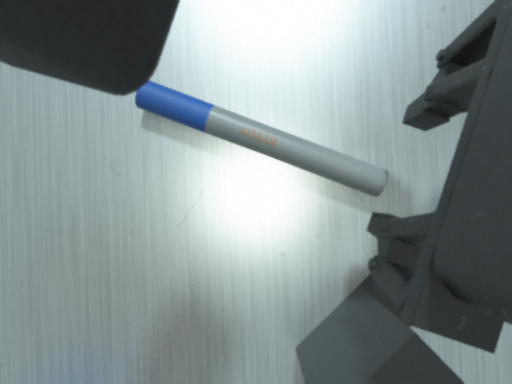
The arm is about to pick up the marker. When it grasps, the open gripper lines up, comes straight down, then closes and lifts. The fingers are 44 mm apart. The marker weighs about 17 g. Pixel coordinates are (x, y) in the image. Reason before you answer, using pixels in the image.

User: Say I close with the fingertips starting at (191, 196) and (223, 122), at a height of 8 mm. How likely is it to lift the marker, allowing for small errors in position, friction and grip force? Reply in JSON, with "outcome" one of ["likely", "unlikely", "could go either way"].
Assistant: Way in: a finger hits the marker at (231, 123).
Answer: {"outcome": "unlikely"}
